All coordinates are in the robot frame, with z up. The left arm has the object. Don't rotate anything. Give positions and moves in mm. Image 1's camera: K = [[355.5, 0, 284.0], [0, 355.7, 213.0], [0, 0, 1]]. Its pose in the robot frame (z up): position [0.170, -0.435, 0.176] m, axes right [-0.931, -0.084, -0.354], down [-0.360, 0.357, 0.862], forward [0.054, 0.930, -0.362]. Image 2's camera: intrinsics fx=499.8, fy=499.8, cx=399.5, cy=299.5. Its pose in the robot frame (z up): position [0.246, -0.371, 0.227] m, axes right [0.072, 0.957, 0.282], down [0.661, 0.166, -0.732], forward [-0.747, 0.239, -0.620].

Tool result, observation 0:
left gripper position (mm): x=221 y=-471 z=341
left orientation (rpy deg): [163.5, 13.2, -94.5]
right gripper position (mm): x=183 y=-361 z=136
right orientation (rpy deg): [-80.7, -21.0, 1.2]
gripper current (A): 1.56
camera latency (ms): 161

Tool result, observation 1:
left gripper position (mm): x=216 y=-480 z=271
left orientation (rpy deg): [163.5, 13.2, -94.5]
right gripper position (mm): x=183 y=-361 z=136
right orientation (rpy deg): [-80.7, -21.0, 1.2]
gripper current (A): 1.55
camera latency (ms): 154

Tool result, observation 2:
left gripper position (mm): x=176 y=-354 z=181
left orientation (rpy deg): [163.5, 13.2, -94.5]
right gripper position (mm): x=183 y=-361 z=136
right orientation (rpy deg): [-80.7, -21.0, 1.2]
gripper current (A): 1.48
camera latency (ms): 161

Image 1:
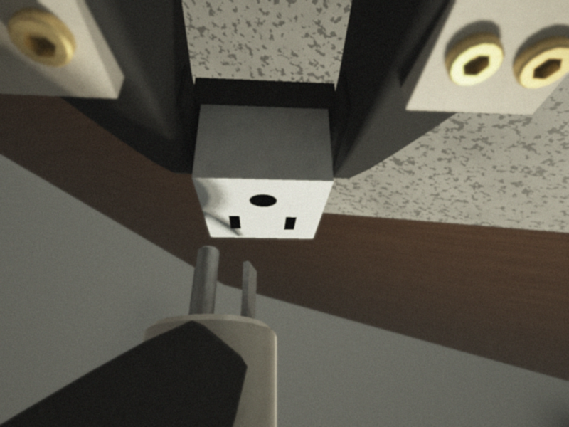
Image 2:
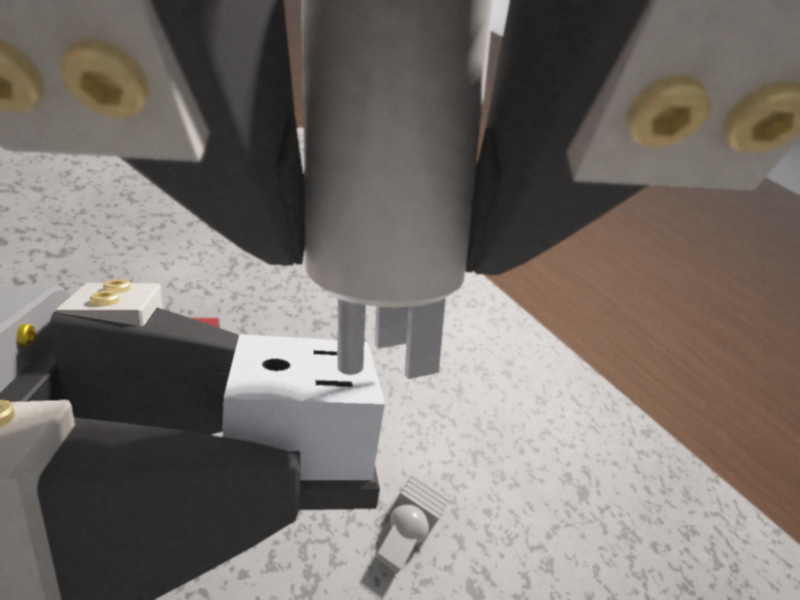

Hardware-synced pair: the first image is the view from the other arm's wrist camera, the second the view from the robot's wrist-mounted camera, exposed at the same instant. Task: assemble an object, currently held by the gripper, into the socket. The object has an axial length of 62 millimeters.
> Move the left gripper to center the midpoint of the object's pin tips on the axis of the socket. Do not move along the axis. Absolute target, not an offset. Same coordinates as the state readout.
x=167 y=-367 z=176
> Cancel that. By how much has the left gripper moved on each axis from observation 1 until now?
x=-40 y=126 z=-90
